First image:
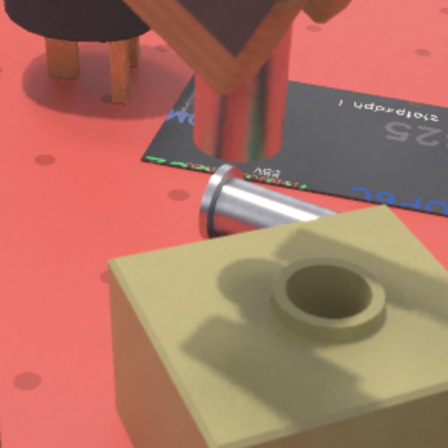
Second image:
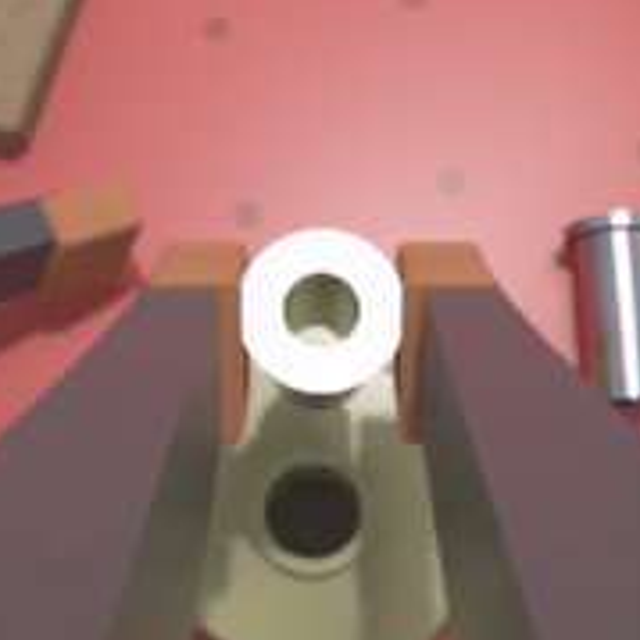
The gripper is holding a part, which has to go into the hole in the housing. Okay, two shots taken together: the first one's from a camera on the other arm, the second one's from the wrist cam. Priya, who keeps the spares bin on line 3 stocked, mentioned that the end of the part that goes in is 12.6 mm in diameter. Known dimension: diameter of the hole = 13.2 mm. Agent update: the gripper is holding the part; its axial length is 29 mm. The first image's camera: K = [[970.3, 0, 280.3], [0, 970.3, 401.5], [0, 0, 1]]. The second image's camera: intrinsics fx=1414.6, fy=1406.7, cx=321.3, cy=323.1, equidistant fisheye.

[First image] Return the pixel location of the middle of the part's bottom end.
(237, 139)
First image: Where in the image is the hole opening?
(328, 291)
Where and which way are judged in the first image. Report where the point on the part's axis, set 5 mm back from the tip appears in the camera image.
(239, 106)
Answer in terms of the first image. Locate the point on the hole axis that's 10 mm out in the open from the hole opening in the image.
(336, 235)
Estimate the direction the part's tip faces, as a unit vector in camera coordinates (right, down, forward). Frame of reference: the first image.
[-0.08, 0.72, 0.69]
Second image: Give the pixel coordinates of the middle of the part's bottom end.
(318, 360)
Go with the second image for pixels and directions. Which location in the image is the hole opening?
(313, 511)
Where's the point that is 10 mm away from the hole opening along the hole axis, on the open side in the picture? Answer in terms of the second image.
(312, 505)
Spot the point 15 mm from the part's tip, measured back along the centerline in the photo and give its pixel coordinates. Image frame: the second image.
(319, 336)
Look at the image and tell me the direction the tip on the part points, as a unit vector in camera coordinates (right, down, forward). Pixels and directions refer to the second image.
[-0.01, 0.21, 0.98]
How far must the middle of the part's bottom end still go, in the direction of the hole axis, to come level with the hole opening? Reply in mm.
19 mm
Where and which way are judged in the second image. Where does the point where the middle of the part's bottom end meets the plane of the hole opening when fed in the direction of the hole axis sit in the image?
(318, 385)
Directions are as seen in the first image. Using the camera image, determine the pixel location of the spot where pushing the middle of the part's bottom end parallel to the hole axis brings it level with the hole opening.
(232, 249)
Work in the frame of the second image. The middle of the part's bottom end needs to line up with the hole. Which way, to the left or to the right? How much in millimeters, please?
left, 1 mm
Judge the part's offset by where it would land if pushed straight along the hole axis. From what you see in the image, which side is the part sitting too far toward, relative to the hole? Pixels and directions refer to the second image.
The right
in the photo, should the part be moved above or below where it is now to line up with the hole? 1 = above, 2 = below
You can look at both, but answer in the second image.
2
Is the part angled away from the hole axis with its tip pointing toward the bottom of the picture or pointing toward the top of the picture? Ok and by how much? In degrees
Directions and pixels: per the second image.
0°
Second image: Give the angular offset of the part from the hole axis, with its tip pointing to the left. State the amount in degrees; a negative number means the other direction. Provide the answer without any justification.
1
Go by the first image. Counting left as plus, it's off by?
15 mm
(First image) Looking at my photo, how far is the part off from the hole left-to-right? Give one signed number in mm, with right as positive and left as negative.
-15 mm
